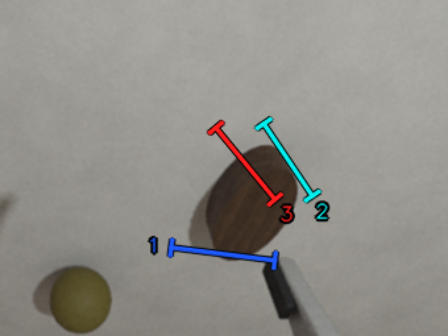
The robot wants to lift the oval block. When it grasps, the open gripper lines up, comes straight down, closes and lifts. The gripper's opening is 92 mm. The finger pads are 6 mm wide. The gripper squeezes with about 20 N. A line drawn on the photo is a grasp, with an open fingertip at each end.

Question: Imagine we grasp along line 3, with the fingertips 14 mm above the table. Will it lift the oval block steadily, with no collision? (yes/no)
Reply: no
